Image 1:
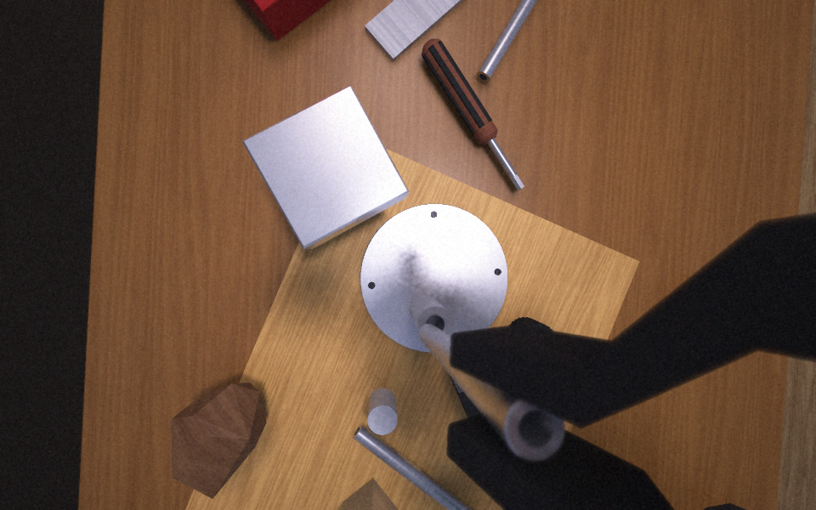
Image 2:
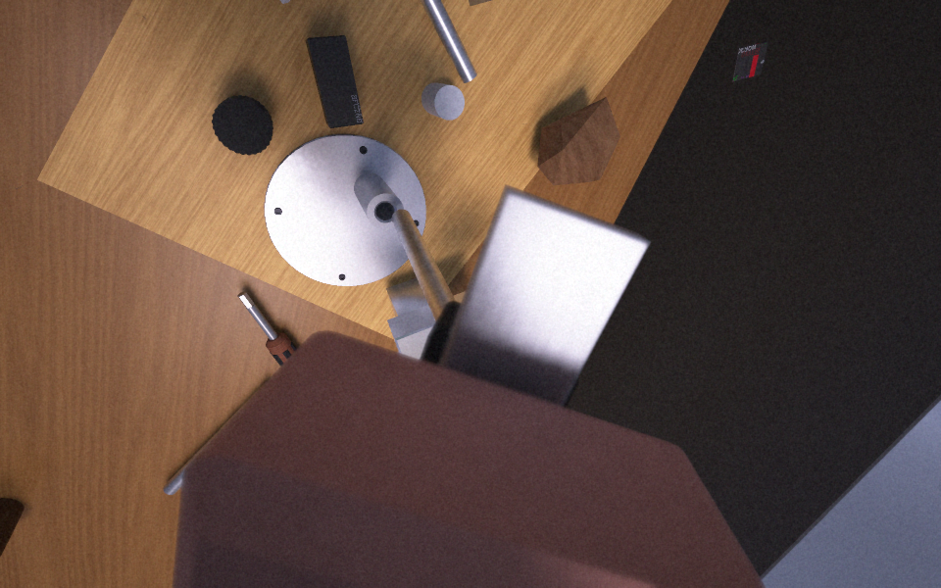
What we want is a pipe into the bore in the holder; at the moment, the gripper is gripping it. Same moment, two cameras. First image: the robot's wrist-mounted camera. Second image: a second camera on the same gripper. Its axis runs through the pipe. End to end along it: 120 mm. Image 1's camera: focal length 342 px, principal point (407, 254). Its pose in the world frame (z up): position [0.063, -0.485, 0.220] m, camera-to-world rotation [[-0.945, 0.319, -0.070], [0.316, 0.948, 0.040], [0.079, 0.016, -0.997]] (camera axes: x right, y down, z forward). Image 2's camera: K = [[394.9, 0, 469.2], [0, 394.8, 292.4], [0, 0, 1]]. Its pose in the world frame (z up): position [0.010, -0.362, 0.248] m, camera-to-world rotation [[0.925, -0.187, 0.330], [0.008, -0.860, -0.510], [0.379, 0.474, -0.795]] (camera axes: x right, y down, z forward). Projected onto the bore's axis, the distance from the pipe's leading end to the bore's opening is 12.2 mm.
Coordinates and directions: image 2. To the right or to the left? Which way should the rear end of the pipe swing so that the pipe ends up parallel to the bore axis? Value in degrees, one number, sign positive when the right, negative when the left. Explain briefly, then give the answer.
Tip at (401, 218)
50 mm back along its center line: (424, 267)
If it were straight, that would be at (429, 255)
The difference has a component of 4.8 px to the left
At about 2.23 px/mm, that's 4.8 / 2.23 = 2.2 mm
Its rear end leans asin(2.2 / 50) = 3° that way, so its tip points to the right
Answer: 3
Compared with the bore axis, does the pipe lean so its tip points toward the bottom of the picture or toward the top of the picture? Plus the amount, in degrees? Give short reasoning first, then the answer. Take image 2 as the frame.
Tip at (401, 218)
50 mm back along its center line: (424, 267)
If it were straight, that would be at (429, 255)
The difference has a component of 11.4 px toward the bottom of the picture
At about 2.06 px/mm, that's 11.4 / 2.06 = 5.5 mm
Its rear end leans asin(5.5 / 50) = 6° that way, so its tip points toward the top of the picture
Answer: 6 degrees up
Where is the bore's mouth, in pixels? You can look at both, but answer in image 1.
(435, 325)
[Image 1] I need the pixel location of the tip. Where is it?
(428, 334)
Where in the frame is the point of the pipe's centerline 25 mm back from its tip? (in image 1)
(437, 341)
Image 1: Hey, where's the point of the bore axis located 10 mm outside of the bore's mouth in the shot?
(438, 329)
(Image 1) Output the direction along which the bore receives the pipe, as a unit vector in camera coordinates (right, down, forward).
[-0.08, -0.02, 1.00]
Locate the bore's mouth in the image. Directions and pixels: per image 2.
(385, 212)
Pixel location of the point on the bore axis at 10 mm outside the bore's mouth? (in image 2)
(389, 217)
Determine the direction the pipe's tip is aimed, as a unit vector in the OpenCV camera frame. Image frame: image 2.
[-0.34, -0.57, 0.75]
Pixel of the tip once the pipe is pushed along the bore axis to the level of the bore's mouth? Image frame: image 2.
(396, 210)
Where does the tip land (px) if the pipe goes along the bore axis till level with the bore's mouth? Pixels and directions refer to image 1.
(425, 328)
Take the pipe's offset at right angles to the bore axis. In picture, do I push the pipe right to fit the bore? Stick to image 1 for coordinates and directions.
Yes
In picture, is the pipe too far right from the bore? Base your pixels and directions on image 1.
No
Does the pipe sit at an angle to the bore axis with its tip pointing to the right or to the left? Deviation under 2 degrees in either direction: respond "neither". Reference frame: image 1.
neither
